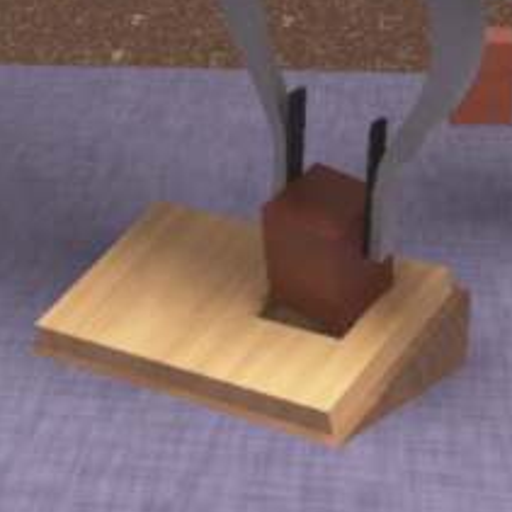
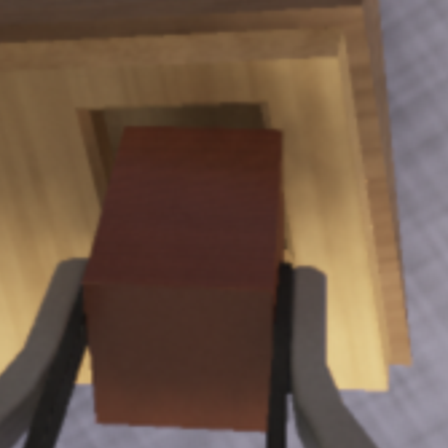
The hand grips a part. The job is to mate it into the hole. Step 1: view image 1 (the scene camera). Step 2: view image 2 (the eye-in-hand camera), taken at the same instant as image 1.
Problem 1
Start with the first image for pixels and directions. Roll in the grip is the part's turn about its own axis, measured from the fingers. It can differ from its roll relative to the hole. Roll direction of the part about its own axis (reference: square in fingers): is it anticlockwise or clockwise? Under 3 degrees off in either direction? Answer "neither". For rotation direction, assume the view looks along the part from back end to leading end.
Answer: neither
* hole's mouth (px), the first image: (322, 294)
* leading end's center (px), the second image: (206, 191)
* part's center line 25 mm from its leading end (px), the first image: (324, 212)
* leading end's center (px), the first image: (332, 293)
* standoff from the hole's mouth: 1 mm
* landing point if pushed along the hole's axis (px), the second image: (207, 185)
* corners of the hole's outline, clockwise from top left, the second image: (86, 115), (259, 109), (285, 255), (120, 256)
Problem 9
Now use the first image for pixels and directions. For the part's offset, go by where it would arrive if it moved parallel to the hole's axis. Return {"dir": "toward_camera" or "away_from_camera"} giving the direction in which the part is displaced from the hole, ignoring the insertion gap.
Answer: {"dir": "toward_camera"}
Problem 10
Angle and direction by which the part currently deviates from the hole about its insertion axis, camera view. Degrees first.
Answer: 8° clockwise
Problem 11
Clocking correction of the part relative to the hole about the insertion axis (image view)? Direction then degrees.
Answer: CCW 8 deg
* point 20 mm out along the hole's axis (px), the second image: (152, 294)
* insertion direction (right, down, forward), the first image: [0.26, 0.79, 0.56]
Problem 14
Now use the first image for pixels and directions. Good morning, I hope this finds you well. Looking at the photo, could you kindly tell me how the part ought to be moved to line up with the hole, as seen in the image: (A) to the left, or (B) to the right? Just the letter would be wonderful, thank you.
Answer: A
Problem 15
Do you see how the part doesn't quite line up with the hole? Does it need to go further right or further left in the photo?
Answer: It needs to go further left.
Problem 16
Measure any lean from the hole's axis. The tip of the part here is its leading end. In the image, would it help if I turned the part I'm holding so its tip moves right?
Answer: Yes
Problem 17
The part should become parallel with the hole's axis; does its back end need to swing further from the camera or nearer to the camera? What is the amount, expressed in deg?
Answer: further, 3 degrees
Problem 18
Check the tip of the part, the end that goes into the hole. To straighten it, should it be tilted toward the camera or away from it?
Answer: Toward the camera
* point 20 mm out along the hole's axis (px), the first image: (309, 228)
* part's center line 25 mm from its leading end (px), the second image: (184, 334)
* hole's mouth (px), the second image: (186, 186)
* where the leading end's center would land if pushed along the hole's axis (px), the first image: (332, 297)
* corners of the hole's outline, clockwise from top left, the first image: (305, 255), (390, 276), (339, 335), (253, 312)
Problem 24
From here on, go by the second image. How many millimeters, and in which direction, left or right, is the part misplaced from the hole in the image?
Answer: 3 mm, right
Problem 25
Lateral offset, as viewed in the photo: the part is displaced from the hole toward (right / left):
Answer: Right
